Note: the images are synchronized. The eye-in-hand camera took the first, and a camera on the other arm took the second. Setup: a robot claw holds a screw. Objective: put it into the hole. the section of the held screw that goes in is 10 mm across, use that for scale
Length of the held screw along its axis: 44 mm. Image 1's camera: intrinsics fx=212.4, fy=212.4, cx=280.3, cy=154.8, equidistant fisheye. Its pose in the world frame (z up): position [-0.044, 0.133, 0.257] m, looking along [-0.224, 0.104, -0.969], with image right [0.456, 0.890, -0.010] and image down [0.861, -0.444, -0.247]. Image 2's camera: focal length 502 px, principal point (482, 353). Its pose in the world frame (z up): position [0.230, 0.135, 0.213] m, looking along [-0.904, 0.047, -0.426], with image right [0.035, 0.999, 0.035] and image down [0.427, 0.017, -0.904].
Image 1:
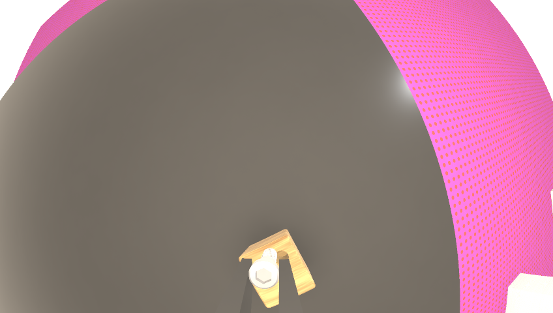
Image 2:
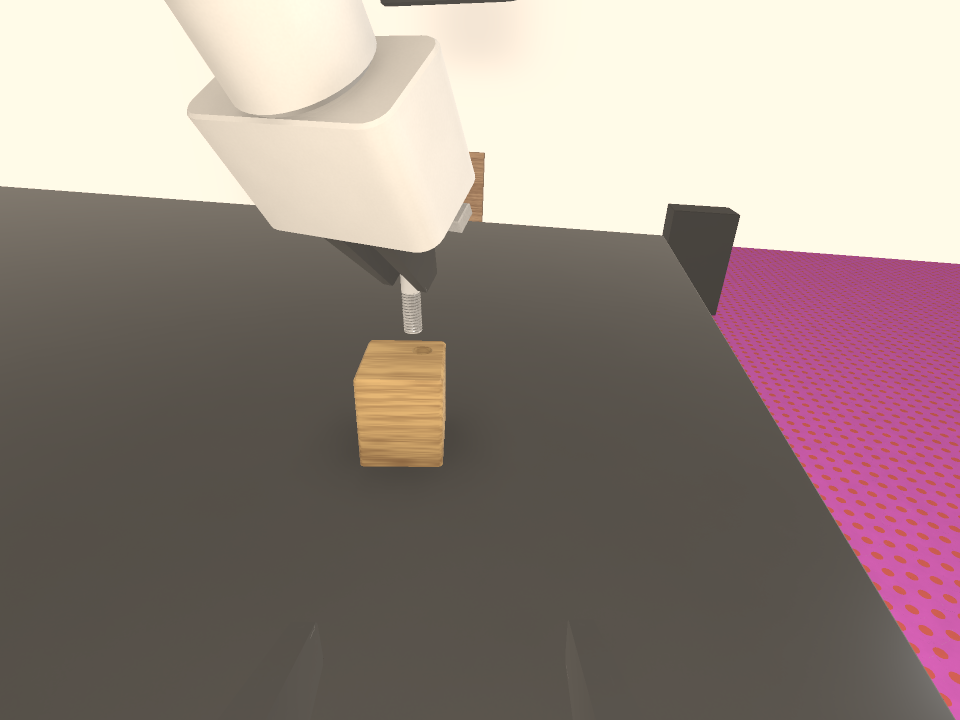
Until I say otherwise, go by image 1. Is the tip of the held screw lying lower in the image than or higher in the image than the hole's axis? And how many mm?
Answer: higher, 4.0 mm

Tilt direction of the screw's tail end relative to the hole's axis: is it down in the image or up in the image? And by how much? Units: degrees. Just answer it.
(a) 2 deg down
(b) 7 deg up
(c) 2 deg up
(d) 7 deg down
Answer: a

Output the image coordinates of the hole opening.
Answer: (281, 257)

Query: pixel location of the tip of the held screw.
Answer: (270, 254)

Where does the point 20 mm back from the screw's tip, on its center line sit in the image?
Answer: (267, 262)

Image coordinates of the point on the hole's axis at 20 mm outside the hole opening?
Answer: (281, 264)

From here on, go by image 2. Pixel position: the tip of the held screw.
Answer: (413, 330)

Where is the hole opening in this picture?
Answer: (422, 350)

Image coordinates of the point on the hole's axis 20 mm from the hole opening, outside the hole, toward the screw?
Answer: (421, 314)

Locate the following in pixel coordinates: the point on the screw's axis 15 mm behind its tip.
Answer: (411, 304)

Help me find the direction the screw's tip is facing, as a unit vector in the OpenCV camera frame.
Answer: [-0.01, 0.89, 0.45]

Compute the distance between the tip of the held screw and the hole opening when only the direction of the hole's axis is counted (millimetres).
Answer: 8.2 mm

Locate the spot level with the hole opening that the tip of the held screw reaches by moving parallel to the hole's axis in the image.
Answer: (413, 344)

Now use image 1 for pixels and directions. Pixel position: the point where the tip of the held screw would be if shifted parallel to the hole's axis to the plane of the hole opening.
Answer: (270, 252)
